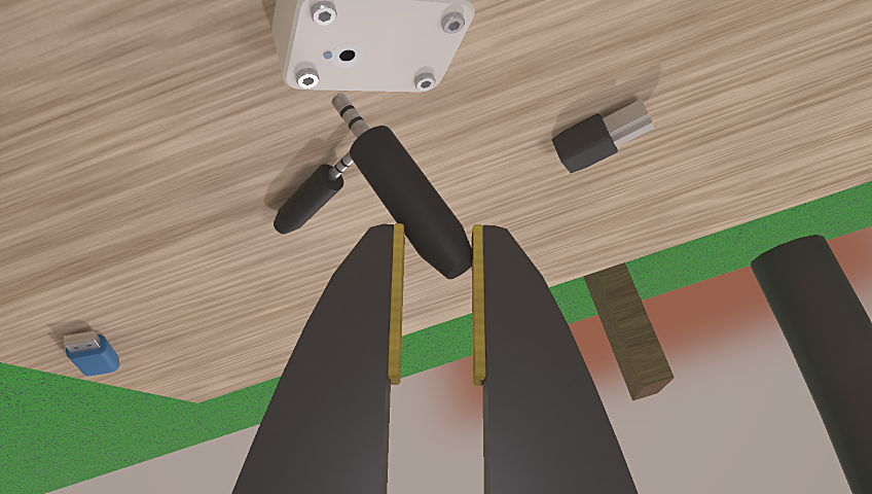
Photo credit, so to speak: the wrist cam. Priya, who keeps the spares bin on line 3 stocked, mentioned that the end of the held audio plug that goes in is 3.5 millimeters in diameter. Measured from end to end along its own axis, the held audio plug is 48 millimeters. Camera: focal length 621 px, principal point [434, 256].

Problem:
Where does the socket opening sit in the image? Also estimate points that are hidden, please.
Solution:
[347, 55]
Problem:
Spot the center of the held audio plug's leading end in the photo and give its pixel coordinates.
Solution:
[337, 97]
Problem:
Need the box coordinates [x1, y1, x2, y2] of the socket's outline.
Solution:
[339, 49, 355, 61]
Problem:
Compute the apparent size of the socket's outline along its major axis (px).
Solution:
16
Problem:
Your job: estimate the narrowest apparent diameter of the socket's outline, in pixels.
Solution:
11
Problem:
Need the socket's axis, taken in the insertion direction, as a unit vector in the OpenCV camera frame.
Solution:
[-0.27, -0.89, 0.37]
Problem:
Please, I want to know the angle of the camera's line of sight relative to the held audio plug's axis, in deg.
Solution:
54.5
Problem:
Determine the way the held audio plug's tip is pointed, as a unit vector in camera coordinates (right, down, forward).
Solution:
[-0.55, -0.77, 0.32]
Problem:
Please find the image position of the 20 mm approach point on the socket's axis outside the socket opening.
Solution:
[366, 125]
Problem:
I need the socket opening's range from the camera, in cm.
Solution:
15.2 cm
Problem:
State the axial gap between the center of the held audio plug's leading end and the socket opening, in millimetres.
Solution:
14
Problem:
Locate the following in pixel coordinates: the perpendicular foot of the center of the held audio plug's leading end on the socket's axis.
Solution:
[360, 102]
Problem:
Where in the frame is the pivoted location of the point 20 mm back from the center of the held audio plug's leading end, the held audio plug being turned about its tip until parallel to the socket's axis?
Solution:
[357, 175]
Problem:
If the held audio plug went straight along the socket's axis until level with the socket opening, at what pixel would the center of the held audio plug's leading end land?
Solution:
[324, 50]
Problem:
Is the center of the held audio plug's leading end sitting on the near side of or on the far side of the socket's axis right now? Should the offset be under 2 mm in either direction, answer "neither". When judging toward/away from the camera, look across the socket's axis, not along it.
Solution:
Near side
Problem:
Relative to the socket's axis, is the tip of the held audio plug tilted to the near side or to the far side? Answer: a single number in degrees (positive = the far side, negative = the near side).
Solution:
-0.8
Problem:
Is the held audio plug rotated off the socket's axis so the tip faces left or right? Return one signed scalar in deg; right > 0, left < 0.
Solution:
-17.8
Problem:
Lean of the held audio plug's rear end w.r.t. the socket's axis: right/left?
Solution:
Right
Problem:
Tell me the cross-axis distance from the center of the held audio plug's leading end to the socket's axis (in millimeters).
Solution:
6
